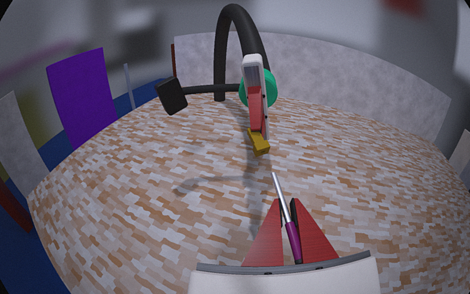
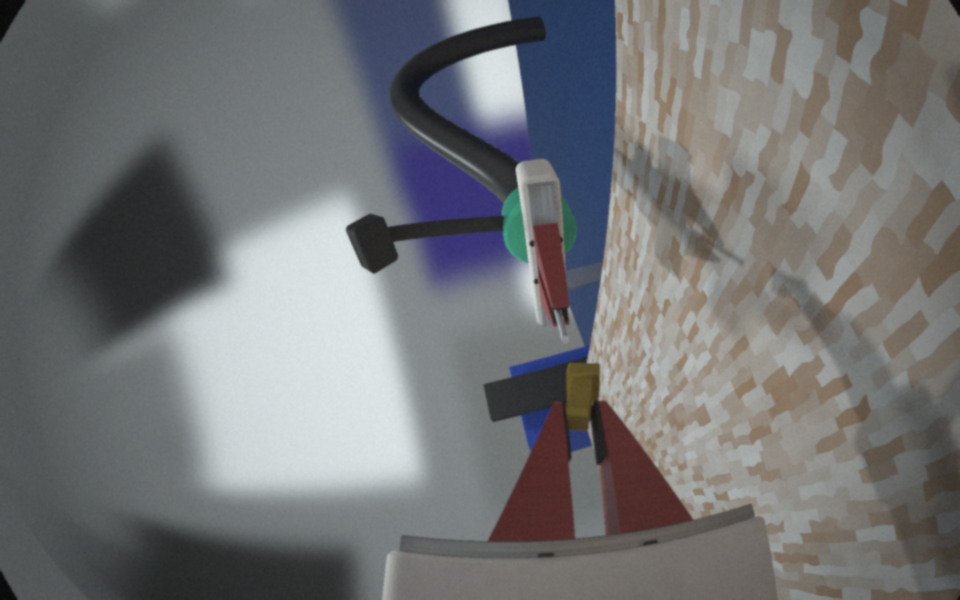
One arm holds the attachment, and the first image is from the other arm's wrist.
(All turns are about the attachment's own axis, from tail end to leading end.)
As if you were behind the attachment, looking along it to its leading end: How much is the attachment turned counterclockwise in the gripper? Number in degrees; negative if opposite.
+7
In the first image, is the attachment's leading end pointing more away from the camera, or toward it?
toward
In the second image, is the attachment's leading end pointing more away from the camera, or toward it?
away
